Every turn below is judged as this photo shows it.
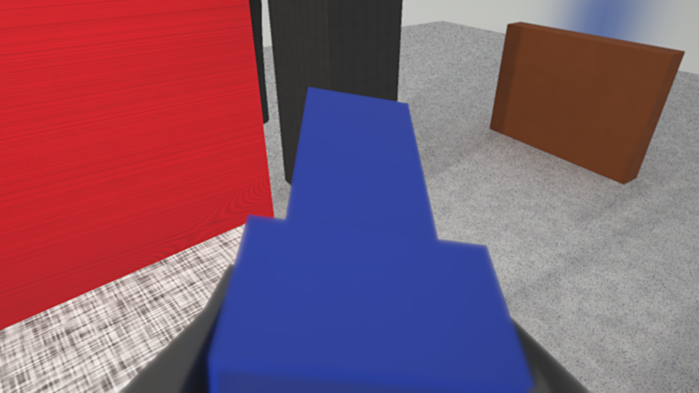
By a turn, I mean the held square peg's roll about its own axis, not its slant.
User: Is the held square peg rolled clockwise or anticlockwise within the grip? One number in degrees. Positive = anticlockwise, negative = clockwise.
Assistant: -10.4
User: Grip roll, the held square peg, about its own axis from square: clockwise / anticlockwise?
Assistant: clockwise
